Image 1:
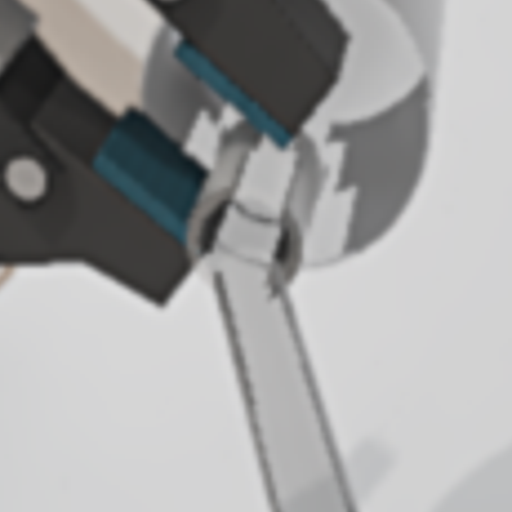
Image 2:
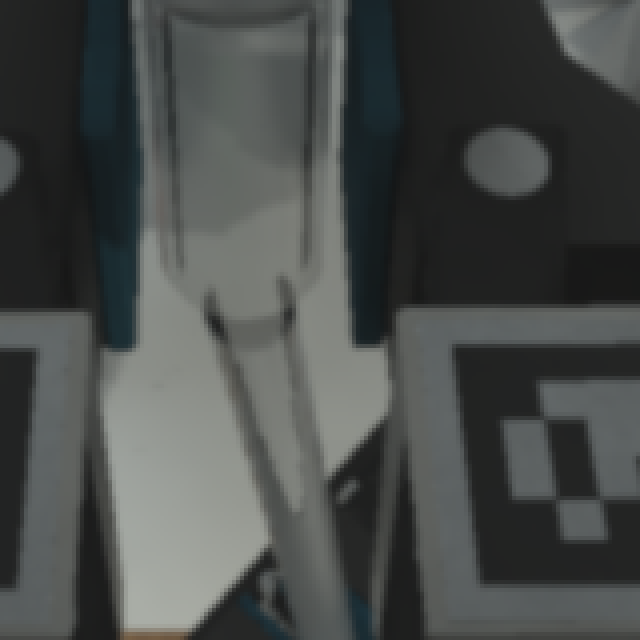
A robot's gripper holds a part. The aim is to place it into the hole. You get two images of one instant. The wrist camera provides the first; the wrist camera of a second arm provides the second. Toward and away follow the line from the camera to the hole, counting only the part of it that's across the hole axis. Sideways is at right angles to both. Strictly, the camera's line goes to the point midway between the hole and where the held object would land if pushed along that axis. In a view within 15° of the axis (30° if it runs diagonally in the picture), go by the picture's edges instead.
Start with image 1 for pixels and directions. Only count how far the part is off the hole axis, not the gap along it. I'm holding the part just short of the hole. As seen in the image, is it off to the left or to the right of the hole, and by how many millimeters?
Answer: To the right, 2 mm

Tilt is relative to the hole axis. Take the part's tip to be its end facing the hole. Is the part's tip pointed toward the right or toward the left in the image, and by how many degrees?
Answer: Toward the left, 13°

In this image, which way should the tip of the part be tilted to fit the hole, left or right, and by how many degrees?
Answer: Right, 13 degrees

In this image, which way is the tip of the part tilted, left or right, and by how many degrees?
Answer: Left, 13 degrees
